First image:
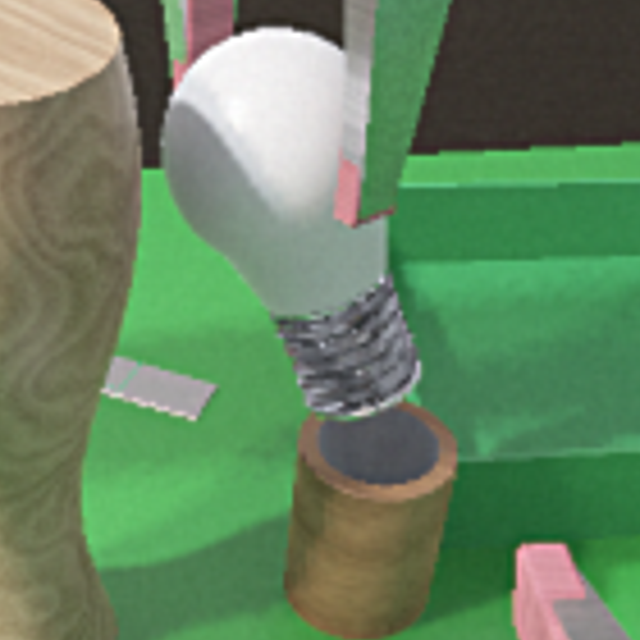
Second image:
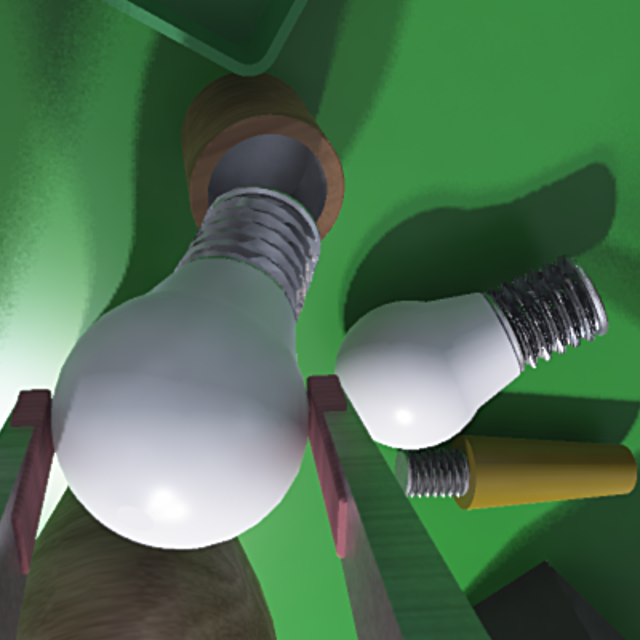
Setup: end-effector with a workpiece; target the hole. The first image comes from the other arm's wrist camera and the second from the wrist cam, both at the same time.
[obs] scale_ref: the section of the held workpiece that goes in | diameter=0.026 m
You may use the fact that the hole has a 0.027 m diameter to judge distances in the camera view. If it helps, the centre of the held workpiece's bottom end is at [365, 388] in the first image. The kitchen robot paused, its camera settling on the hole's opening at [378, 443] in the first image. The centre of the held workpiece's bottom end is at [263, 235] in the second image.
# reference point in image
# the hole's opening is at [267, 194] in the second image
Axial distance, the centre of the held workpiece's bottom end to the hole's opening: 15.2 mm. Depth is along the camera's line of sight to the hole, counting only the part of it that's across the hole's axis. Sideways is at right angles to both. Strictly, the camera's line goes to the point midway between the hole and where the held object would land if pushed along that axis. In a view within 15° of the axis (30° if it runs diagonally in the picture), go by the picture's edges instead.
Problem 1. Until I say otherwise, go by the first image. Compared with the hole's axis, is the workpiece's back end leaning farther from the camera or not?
yes

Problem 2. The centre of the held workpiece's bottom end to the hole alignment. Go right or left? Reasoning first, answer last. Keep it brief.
Leading end at [365, 388], hole at [378, 443]
Gap along the axis ≈ 15.2 mm
Pushed straight in, it lands at [357, 443]
Its miss has a component of 21.0 px left
Scale that way ≈ 4.59 px/mm
Offset = 21.0 / 4.59 = 4.6 mm
Answer: right

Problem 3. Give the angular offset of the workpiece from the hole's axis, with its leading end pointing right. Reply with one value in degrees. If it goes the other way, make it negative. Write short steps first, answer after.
Leading end at [365, 388]
50 mm back along its center line: [283, 170]
If it were straight, that would be at [397, 172]
The difference has a component of 114.9 px left
At about 5.38 px/mm, that's 114.9 / 5.38 = 21.4 mm
Its back end leans asin(21.4 / 50) = 25° that way, so its leading end points right
Answer: 25

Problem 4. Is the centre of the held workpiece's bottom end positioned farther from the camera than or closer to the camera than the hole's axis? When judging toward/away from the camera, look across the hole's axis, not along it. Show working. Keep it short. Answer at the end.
The first image: leading end at [365, 388], hole at [378, 443]
The second image: leading end at [263, 235], hole at [267, 194]
Let g be the gap along the axis, d the offset away from the first image's camera, and s the offset to the right in the first image
s ≈ -4.6 mm
In the first image it looks 11.1 mm out along the axis: 0.76 g + 0.64 d + 0.01 s = 11.1
In the second image it looks 7.8 mm out along the axis: 0.35 g - 0.87 d - 0.35 s = 7.8
Solving: g = 15.4 mm, d = -0.9 mm
Answer: closer
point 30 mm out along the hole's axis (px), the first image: [396, 331]
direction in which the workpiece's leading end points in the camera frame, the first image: [0.34, 0.76, 0.55]
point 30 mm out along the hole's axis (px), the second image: [287, 245]
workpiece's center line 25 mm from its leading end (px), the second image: [229, 310]
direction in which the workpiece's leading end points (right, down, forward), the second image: [0.30, -0.67, 0.68]
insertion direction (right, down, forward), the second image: [-0.07, -0.50, 0.86]
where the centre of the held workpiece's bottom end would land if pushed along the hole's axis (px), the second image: [255, 210]

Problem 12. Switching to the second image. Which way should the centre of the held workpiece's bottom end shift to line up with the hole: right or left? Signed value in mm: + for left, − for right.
-3.8

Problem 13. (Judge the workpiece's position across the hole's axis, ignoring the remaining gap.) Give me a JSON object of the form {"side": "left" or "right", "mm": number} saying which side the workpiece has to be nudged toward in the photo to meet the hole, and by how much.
{"side": "right", "mm": 3.8}
